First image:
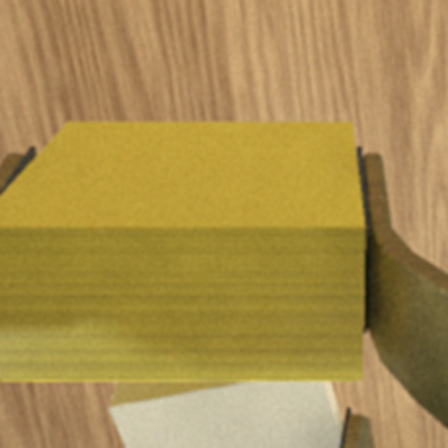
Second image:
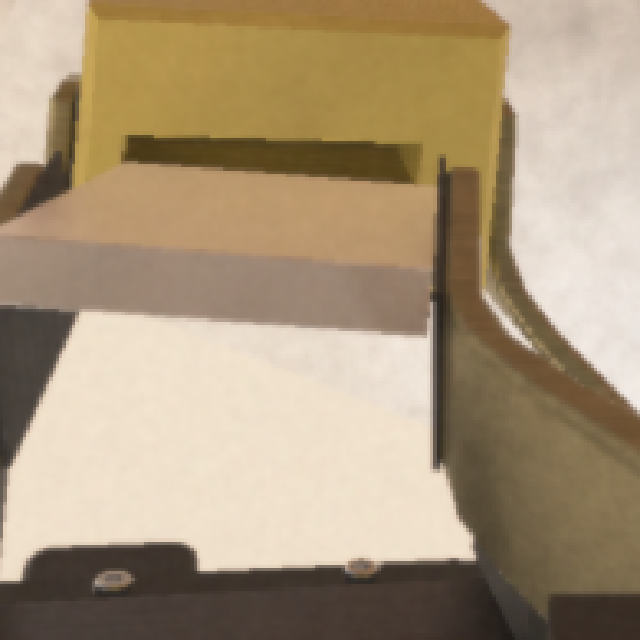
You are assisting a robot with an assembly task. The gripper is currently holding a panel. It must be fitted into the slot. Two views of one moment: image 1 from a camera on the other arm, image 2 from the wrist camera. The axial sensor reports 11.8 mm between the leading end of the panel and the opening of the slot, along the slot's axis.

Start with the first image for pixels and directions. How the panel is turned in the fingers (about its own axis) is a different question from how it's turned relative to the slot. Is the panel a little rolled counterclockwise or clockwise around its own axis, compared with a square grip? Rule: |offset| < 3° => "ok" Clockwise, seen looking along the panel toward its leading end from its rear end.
clockwise
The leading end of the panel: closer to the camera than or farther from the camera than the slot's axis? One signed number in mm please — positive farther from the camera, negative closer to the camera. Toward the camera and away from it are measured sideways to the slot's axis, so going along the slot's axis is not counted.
0.0
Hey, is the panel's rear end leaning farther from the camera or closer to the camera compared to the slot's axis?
farther
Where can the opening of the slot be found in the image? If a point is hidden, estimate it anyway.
[212, 306]
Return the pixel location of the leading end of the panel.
[214, 374]
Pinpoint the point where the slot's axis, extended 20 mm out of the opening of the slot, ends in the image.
[216, 419]
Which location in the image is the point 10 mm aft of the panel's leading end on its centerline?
[231, 419]
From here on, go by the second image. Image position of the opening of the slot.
[274, 163]
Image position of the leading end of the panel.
[281, 198]
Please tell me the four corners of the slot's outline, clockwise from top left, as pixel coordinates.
[123, 135], [422, 143], [417, 189], [119, 183]
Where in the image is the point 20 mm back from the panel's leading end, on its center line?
[247, 238]
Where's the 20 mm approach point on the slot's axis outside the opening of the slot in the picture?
[286, 227]
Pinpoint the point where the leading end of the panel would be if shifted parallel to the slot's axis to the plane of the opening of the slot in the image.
[274, 162]
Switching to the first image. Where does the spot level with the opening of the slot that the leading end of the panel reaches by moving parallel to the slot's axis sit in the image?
[212, 306]
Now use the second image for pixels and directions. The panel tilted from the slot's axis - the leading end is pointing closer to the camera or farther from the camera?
farther
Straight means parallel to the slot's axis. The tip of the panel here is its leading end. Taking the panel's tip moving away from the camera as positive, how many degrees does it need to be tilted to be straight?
-12°
